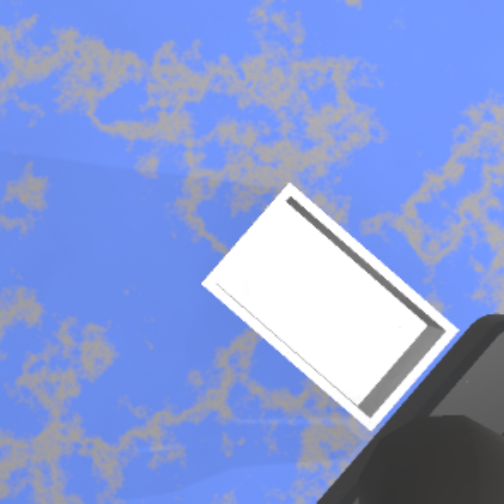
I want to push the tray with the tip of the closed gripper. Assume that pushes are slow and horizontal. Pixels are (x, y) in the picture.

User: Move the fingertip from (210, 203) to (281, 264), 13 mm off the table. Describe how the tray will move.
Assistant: It slides along with almost no turn.
